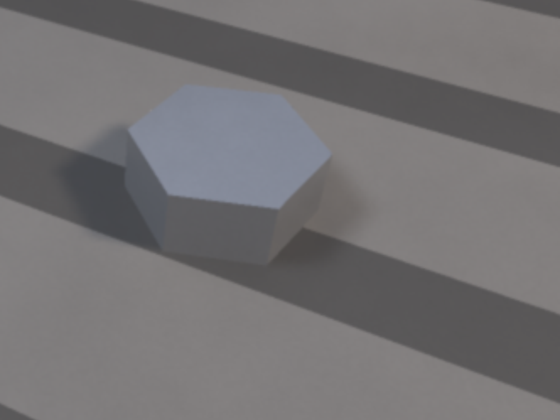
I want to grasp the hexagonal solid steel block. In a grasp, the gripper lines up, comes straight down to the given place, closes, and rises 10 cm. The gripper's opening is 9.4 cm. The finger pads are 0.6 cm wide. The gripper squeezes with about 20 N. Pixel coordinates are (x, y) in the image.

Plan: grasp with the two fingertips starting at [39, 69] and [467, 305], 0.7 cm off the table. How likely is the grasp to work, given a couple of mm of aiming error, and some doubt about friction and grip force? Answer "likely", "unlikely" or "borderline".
likely
